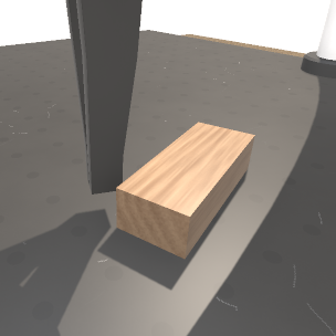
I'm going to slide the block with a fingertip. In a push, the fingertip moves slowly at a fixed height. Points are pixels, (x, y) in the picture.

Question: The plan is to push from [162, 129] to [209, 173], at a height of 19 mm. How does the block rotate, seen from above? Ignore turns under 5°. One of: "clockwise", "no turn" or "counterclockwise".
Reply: clockwise
